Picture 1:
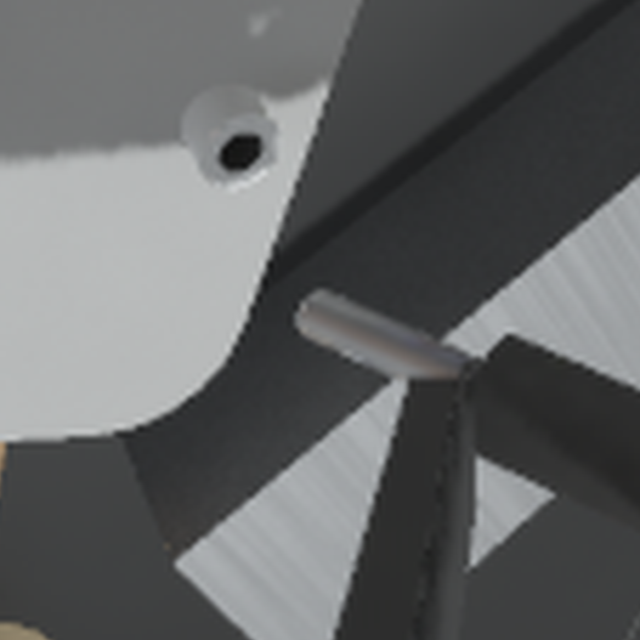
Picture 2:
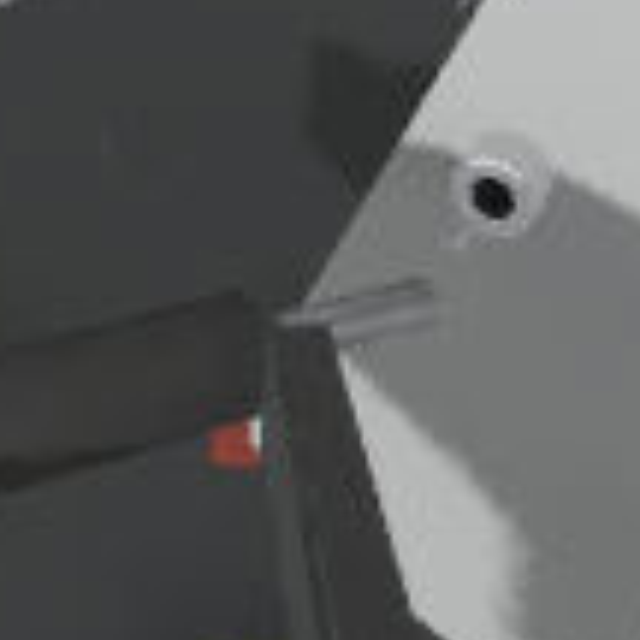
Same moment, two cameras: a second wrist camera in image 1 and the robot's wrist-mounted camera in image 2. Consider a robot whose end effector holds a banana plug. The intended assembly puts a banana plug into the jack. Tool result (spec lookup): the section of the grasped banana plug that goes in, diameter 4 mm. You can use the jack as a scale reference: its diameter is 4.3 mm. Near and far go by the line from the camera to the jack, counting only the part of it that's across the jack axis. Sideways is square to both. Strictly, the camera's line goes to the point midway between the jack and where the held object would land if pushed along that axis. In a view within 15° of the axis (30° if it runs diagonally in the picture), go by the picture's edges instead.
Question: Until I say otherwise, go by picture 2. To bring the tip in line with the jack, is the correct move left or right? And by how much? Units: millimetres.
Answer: 0.3 mm left
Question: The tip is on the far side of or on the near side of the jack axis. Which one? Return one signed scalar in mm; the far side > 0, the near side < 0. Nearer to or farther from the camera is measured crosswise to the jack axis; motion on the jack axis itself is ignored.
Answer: -2.6
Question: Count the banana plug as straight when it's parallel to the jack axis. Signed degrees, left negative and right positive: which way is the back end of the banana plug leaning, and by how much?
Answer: -30°
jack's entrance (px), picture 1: (241, 151)
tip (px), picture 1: (308, 309)
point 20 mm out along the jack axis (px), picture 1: (317, 277)
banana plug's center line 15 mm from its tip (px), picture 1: (458, 377)
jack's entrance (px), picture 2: (492, 198)
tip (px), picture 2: (429, 300)
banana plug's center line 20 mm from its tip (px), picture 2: (222, 358)
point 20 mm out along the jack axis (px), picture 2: (416, 314)
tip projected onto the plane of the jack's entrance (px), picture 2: (507, 180)
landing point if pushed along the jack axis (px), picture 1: (229, 176)
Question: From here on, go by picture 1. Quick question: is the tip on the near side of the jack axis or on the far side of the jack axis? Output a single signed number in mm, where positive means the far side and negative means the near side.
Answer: 1.7
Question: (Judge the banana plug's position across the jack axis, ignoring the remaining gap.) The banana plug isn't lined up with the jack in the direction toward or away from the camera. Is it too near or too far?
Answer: Too far
